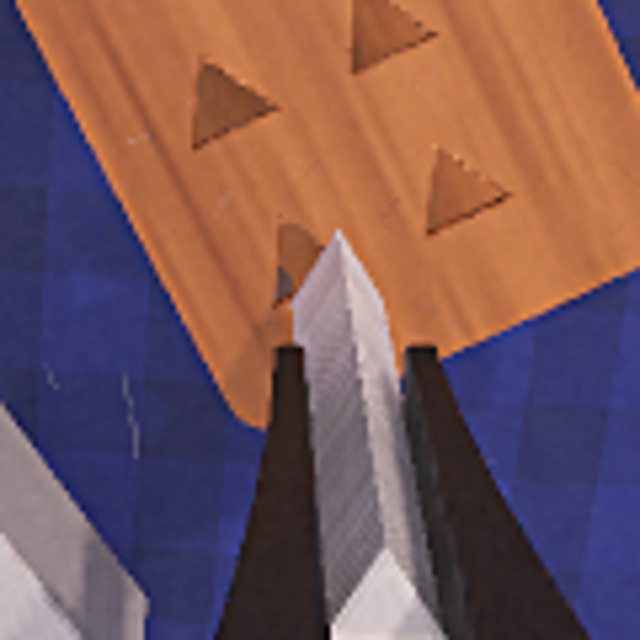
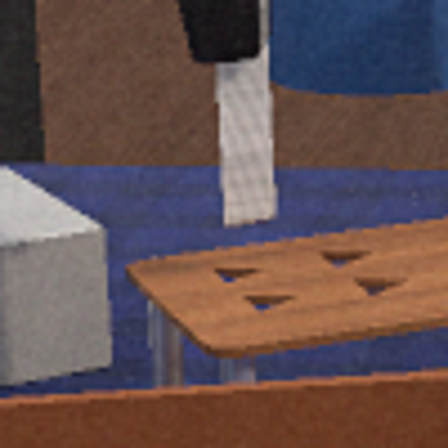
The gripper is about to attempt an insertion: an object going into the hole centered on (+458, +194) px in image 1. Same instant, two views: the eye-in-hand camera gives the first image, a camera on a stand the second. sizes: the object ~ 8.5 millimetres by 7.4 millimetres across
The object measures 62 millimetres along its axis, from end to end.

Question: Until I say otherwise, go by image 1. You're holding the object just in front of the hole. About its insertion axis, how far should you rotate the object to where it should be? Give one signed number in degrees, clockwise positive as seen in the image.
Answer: -26°
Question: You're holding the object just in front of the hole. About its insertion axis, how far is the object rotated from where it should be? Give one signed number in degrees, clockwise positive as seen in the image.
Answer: +26°
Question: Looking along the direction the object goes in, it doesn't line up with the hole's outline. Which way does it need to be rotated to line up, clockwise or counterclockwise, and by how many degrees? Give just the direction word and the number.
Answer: counterclockwise 26
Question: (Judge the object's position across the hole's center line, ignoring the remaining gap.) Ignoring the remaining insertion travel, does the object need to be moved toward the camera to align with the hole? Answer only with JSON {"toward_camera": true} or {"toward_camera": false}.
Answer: {"toward_camera": true}
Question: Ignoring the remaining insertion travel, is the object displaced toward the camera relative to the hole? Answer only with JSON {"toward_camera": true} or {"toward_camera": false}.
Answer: {"toward_camera": false}
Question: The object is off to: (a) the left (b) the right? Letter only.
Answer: a
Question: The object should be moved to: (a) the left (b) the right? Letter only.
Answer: b
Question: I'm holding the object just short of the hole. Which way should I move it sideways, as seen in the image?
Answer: Right.
